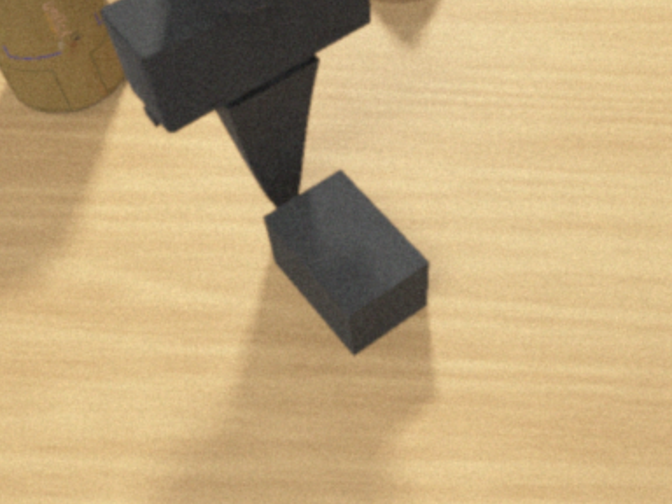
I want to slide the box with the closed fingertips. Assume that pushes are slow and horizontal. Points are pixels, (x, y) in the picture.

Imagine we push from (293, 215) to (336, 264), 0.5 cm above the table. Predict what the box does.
It slides along with almost no turn.
